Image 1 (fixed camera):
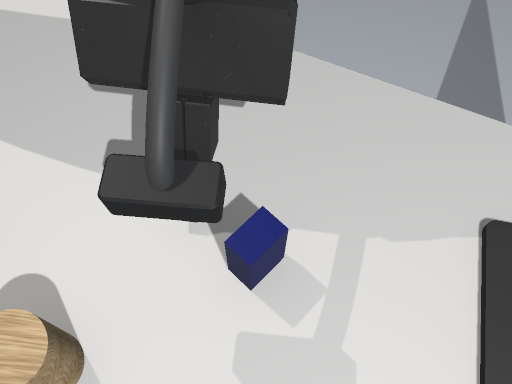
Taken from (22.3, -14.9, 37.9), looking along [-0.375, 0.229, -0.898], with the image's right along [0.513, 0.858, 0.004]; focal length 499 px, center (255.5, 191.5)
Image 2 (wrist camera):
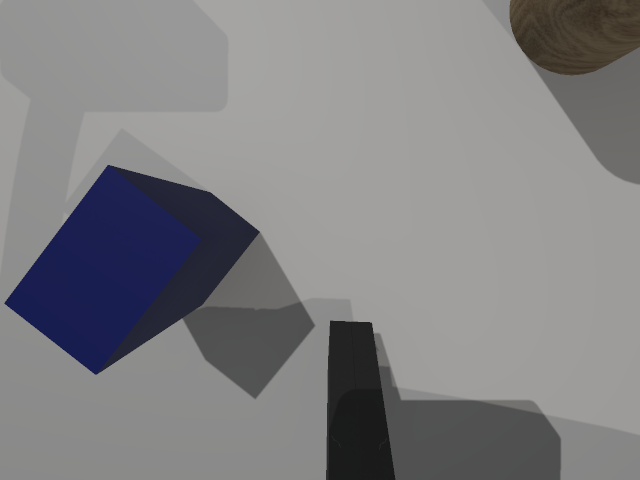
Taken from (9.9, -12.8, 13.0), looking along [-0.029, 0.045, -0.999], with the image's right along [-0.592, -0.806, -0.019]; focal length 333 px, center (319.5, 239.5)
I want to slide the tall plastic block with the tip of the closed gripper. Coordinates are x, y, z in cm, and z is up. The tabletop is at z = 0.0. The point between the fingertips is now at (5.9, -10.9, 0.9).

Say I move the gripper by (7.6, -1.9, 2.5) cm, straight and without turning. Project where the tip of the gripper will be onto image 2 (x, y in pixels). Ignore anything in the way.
(252, 123)

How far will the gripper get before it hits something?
About 6.3 cm
